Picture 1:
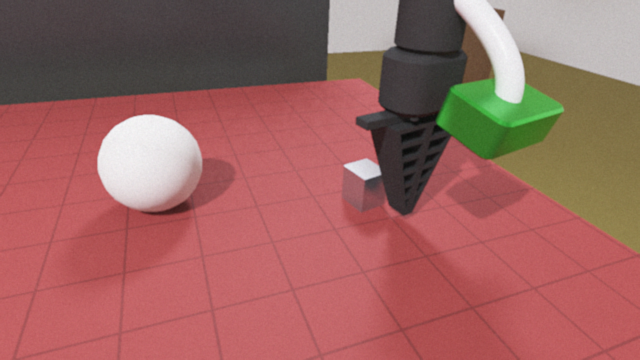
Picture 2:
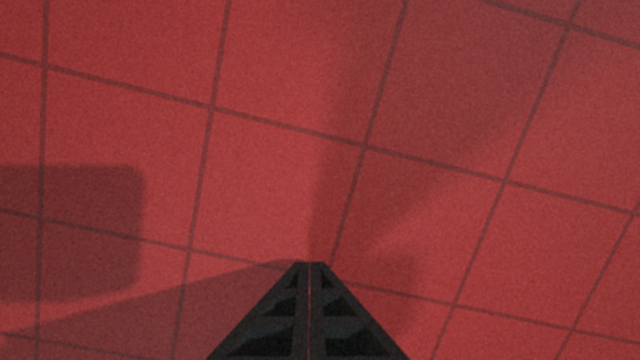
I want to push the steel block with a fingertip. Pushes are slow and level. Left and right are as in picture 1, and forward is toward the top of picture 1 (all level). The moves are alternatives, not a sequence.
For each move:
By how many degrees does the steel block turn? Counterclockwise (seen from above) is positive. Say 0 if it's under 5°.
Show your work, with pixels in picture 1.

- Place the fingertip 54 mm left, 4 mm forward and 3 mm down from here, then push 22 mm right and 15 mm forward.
Center of mass: (364, 185)
Path: (331, 207) to (357, 198)
The line of the push goes through the center of mass.
That leaves almost no lever to turn it.
Answer: 0

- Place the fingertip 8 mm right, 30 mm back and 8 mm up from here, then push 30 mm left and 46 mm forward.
Center of mass: (364, 185)
Path: (420, 224) to (370, 189)
The line of the push goes through the center of mass.
That leaves almost no lever to turn it.
Answer: 0

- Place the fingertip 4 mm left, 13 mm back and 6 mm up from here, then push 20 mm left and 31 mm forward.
Center of mass: (364, 185)
Path: (399, 212) to (367, 190)
The line of the push goes through the center of mass.
That leaves almost no lever to turn it.
Answer: 0
